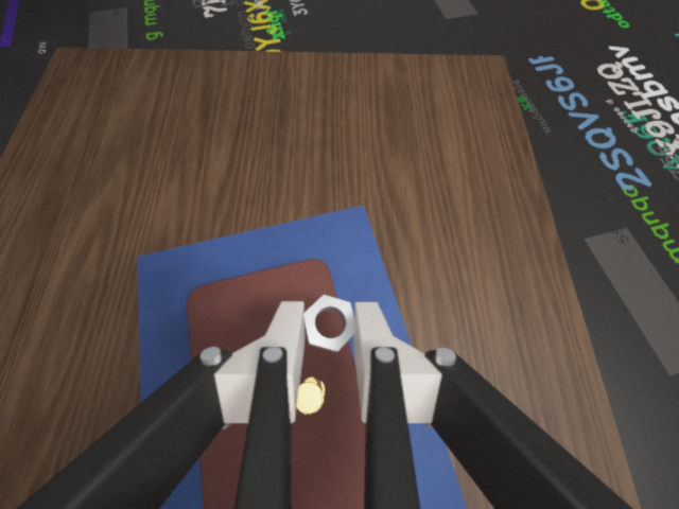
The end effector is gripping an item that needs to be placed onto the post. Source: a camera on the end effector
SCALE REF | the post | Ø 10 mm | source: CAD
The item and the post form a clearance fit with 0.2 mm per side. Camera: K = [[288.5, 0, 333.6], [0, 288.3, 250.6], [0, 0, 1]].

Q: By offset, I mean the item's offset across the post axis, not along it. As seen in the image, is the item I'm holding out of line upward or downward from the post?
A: upward
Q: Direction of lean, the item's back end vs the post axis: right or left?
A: Right
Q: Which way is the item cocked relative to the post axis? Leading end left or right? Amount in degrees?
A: 6 degrees left
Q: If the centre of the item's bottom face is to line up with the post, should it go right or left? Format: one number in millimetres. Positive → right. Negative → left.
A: -6.2
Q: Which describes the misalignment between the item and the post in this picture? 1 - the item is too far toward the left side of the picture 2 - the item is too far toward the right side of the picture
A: 2
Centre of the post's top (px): (308, 397)
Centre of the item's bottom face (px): (327, 325)
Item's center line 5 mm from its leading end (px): (329, 323)
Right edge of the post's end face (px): (322, 397)
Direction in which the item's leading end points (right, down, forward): [-0.13, 0.35, 0.93]
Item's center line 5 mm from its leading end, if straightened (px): (327, 323)
